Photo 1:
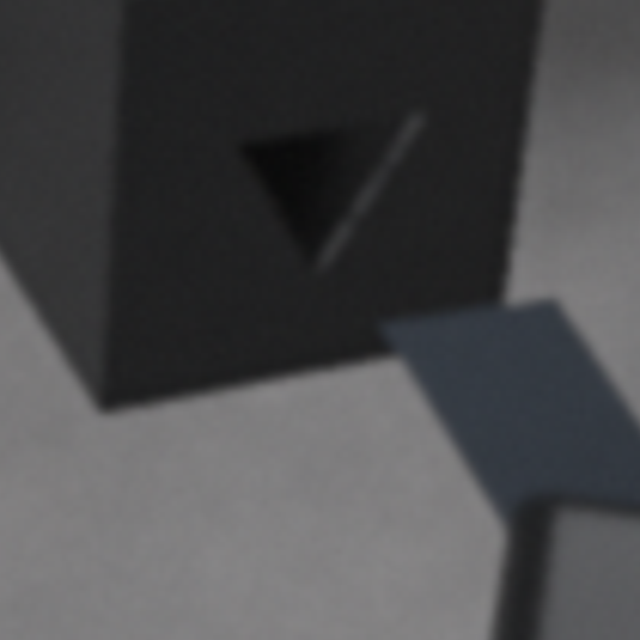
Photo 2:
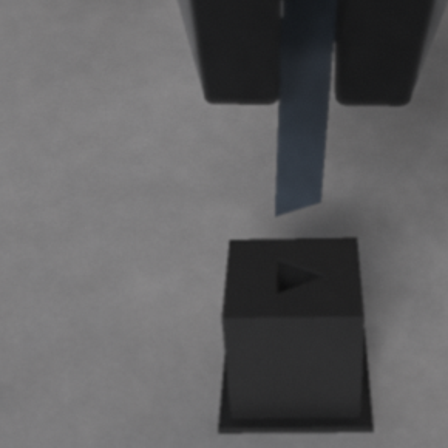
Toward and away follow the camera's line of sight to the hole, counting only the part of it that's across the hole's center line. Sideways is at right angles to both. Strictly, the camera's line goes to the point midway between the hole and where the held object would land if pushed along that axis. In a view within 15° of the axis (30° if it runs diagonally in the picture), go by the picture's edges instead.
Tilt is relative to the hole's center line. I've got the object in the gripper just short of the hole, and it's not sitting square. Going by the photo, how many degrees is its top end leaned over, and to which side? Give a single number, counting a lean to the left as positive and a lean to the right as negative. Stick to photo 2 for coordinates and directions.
-3.6°

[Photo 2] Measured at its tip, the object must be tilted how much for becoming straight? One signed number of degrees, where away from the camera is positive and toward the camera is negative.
-2.5°
